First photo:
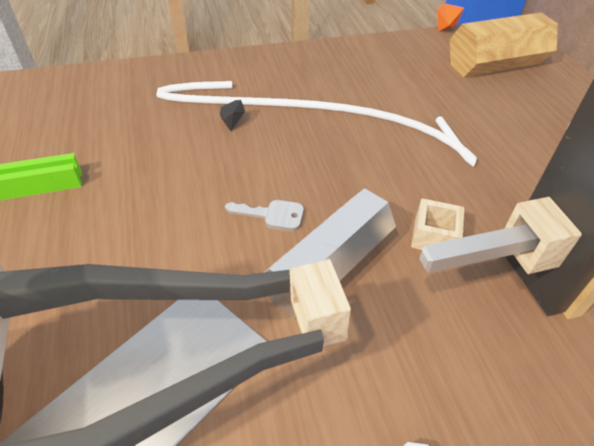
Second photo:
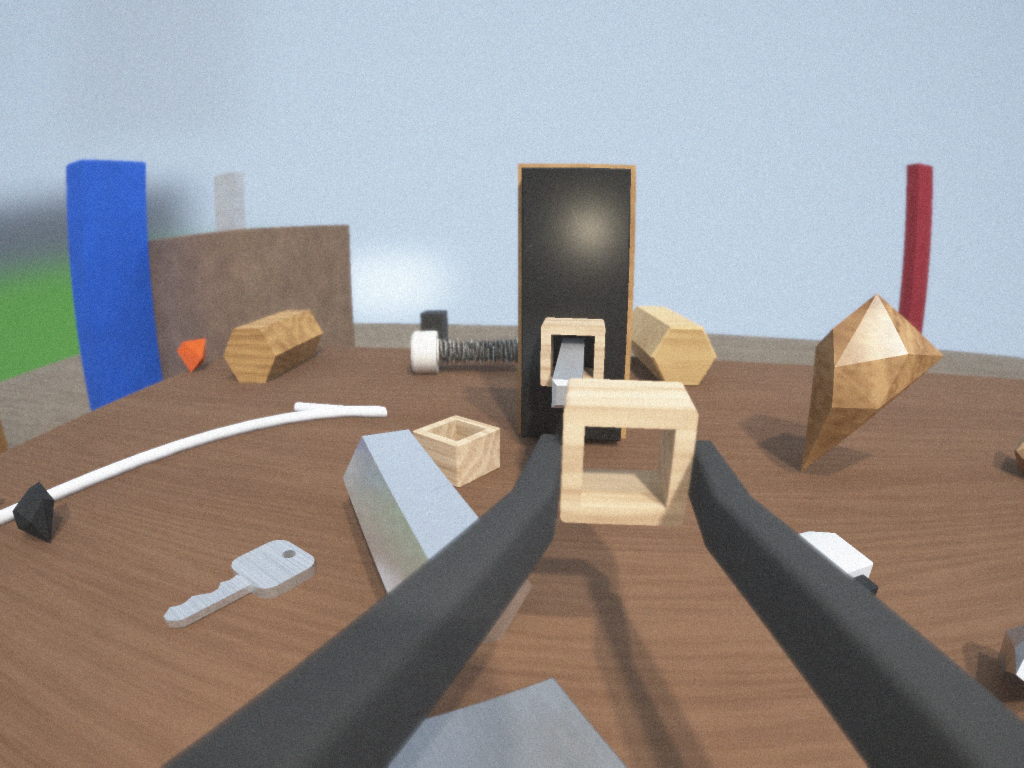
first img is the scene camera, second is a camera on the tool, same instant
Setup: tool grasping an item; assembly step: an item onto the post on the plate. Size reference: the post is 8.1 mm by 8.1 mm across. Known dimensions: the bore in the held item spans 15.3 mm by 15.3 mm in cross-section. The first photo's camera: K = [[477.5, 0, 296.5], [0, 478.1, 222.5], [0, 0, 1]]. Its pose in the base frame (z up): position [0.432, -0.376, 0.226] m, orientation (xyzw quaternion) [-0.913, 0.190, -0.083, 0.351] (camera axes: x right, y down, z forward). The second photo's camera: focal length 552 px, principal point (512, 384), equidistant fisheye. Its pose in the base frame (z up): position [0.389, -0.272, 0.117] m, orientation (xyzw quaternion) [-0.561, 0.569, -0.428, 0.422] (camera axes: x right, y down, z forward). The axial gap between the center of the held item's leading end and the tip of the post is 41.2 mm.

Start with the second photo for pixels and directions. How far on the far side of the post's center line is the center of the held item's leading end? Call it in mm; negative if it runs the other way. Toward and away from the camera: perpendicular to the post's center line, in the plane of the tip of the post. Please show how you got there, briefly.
The second photo: leading end at (622, 434), post at (566, 395)
The first photo: leading end at (338, 299), post at (423, 259)
Let g be the gap along the axis, d the offset away from the second photo's camera, and s the offset to the right in the second photo
s ≈ 12.9 mm
In the second photo it looks 5.8 mm out along the axis: 0.3 g + 0.94 d - 0.14 s = 5.8
In the first photo it looks 32.7 mm out along the axis: 0.91 g + 0.34 d - 0.24 s = 32.7
Solving: g = 41.2 mm, d = -5.1 mm
=> -5.1
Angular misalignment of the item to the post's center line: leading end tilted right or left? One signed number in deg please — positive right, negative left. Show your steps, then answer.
Leading end at (622, 434)
10 mm back along its center line: (625, 456)
If it were straight, that would be at (625, 454)
The difference has a component of 0.5 px right
At about 5.57 px/mm, that's 0.5 / 5.57 = 0.1 mm
Its rear end leans asin(0.1 / 10) = 1° that way, so its leading end points left
=> -1
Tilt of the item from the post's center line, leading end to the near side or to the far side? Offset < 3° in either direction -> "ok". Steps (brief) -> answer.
Leading end at (622, 434)
10 mm back along its center line: (625, 456)
If it were straight, that would be at (625, 454)
The difference has a component of 1.8 px to the far side
At about 5.15 px/mm, that's 1.8 / 5.15 = 0.3 mm
Its rear end leans asin(0.3 / 10) = 2° that way, so its leading end points to the near side
=> ok
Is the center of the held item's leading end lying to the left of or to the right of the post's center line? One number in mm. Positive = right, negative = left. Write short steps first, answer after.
Leading end at (622, 434), post at (566, 395)
Gap along the axis ≈ 41.2 mm
Pushed straight on, it lands at (614, 378)
Its miss has a component of 47.9 px right
Scale that way ≈ 3.73 px/mm
Offset = 47.9 / 3.73 = 12.8 mm
=> 12.8
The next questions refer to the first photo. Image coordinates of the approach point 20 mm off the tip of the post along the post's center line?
(377, 269)
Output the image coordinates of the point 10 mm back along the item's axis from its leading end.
(312, 306)
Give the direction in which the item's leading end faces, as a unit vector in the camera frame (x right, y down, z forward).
[0.96, -0.21, 0.17]
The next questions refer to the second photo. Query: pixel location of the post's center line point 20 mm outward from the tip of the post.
(562, 420)
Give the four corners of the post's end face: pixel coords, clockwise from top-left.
(556, 385), (577, 386), (576, 405), (556, 404)
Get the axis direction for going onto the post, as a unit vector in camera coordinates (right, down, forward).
[0.14, -0.27, 0.95]
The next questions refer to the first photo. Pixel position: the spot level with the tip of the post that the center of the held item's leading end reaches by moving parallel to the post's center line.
(441, 277)
